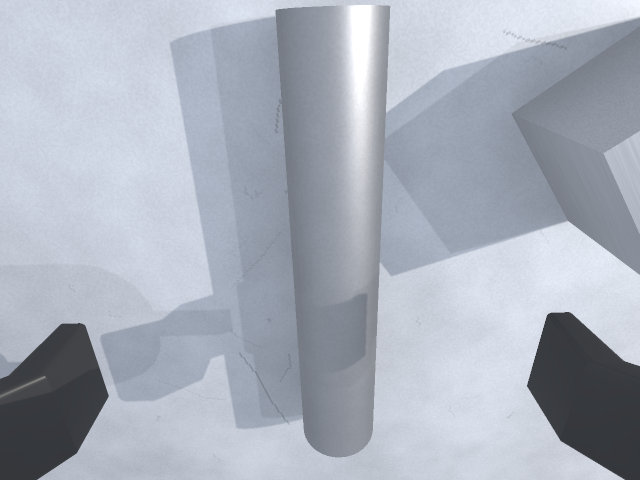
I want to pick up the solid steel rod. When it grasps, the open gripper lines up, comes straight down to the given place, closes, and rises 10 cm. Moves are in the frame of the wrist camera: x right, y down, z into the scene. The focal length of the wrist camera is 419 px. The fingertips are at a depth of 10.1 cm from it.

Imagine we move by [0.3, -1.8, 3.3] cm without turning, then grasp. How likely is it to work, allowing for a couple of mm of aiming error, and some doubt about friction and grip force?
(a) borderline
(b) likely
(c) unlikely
a

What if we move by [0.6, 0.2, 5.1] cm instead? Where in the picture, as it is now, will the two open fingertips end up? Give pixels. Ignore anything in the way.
[189, 326] and [481, 319]
